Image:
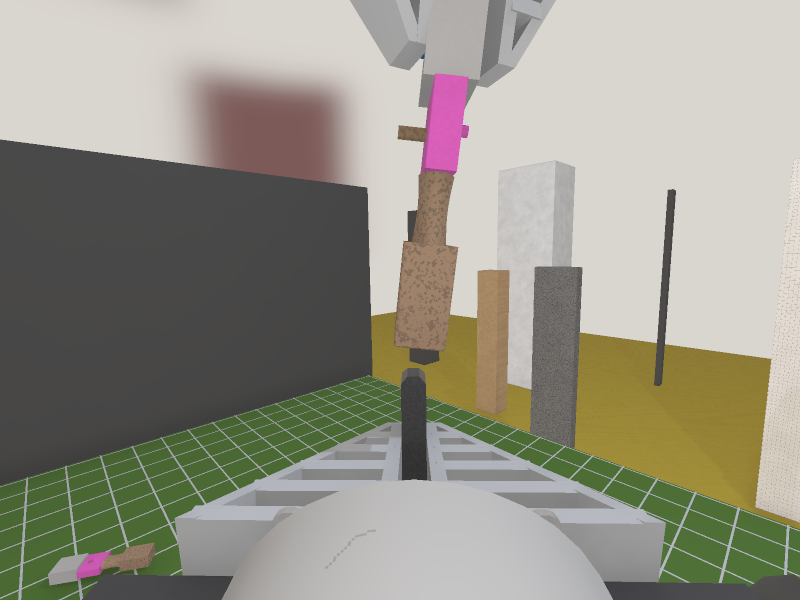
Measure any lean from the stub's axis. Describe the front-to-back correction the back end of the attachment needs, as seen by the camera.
Leaning away from the camera
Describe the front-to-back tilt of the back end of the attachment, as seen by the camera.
Leaning toward the camera
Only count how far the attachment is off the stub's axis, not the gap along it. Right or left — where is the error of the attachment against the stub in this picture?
Right
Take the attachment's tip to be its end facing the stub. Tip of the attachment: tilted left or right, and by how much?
Left by 7°
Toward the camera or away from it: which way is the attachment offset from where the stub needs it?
Toward
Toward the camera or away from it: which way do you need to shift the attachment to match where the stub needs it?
Away
